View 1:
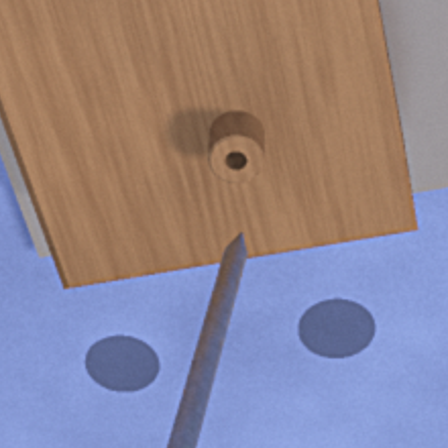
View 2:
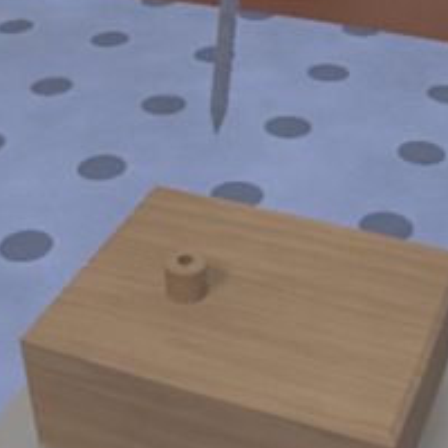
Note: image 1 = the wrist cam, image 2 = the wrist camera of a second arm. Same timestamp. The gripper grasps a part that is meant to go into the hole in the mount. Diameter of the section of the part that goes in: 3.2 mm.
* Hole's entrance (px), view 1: (236, 160)
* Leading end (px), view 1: (241, 233)
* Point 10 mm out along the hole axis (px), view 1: (235, 195)
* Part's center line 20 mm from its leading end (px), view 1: (217, 320)
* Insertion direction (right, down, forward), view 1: [0.05, -0.57, 0.82]
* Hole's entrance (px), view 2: (185, 260)
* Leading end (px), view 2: (216, 134)
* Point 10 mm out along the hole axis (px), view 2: (184, 220)
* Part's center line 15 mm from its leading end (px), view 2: (223, 59)
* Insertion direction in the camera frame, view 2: [0.03, 0.80, 0.60]
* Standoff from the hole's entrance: 33.8 mm
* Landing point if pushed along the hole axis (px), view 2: (218, 278)
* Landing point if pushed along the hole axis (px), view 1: (244, 109)
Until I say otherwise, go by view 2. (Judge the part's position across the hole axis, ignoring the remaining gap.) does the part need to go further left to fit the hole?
yes
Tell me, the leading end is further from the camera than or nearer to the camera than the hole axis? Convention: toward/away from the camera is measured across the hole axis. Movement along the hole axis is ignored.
Nearer
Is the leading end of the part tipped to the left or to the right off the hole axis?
Left
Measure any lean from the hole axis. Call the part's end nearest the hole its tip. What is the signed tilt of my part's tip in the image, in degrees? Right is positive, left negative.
-6°
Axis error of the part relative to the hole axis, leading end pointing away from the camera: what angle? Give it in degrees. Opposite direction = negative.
-5
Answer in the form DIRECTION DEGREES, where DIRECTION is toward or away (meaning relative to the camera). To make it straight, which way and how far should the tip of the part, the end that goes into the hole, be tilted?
away 5
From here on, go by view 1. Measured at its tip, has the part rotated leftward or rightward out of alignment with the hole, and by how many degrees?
Rightward, 8°
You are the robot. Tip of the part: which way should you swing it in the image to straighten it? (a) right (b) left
b
